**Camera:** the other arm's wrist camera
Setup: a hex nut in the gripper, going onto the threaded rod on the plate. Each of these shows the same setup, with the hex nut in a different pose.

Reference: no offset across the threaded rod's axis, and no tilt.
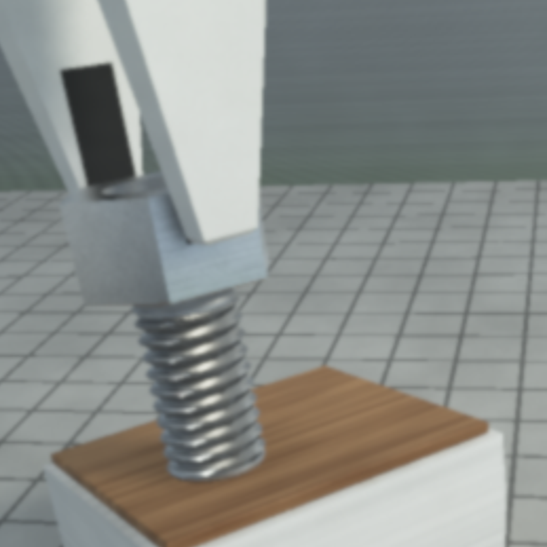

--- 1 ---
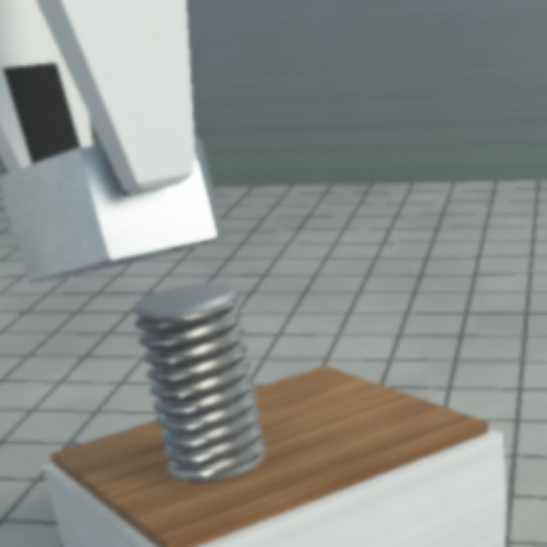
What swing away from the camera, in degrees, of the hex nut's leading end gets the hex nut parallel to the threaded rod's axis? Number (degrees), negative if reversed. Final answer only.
11

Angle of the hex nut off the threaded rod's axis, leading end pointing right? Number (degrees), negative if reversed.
4

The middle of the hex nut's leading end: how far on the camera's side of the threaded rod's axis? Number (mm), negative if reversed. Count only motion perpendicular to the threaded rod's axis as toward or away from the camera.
4.4

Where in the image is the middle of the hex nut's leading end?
(132, 259)

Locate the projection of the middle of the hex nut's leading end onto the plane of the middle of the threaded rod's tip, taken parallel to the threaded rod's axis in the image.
(143, 308)

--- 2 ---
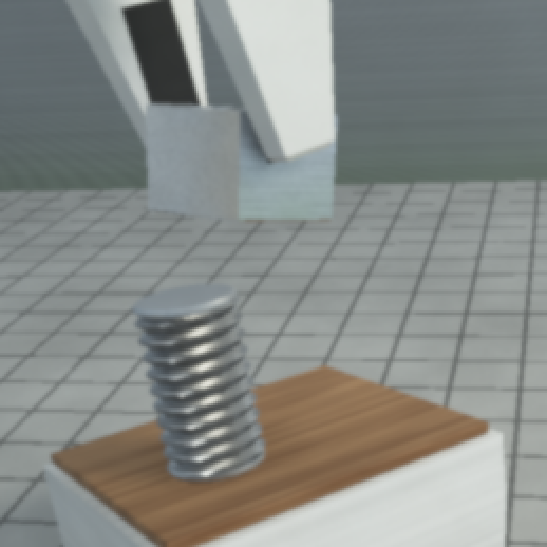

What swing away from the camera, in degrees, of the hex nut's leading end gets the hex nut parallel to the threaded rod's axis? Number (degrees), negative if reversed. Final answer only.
2

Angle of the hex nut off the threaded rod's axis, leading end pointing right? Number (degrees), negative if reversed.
-11

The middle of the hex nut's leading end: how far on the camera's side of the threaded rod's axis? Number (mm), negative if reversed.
-7.4

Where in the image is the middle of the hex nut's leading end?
(242, 210)

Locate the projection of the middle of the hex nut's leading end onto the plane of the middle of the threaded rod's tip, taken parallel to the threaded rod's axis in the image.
(254, 277)

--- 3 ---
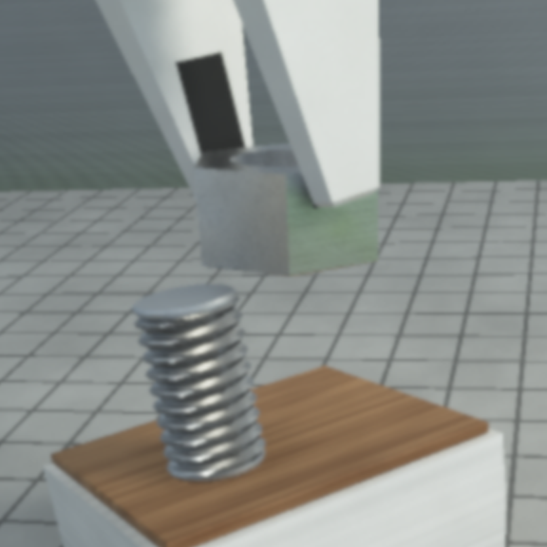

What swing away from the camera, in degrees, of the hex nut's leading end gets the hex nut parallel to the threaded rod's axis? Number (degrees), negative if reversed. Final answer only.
-3

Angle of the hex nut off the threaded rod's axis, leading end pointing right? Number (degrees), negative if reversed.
-6

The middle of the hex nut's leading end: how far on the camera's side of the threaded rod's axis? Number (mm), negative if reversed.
-11.0

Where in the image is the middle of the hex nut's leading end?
(290, 252)

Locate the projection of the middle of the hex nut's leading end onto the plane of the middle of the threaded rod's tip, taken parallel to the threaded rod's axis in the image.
(292, 268)

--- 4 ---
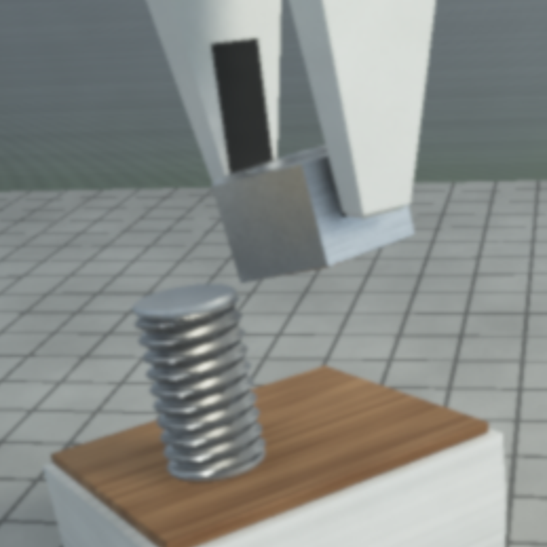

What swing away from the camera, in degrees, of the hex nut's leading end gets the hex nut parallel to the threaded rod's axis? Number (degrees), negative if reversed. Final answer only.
3

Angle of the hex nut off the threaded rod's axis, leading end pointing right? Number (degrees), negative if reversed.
7

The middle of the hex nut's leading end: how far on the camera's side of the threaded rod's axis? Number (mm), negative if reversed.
-4.7

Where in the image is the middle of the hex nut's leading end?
(325, 252)

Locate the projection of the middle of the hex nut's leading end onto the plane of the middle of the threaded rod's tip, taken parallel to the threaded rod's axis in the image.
(328, 269)

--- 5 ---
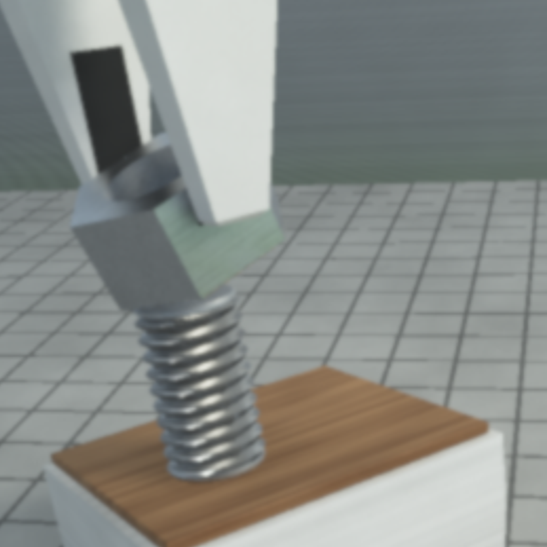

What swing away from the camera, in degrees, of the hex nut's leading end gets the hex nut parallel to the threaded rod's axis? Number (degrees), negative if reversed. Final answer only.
-12

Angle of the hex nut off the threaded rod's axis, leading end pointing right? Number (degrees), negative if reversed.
17

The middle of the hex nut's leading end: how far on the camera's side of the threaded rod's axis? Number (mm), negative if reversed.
-3.4

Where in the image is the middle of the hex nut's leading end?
(201, 254)

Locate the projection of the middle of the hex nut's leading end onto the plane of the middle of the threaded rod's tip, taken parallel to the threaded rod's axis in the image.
(208, 289)

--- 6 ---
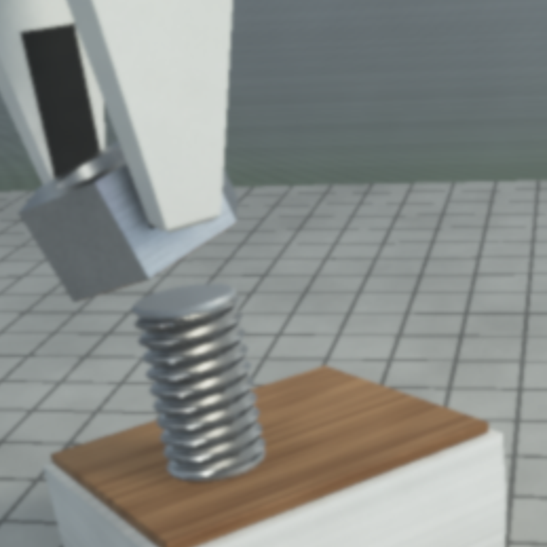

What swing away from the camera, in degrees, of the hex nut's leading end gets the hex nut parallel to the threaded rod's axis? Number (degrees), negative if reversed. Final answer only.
-3

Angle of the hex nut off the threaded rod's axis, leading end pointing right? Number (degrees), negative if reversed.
18

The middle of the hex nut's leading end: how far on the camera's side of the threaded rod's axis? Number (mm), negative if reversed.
-2.7

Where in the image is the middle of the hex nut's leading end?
(158, 249)

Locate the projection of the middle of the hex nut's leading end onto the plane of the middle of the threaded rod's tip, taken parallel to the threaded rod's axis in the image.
(168, 296)
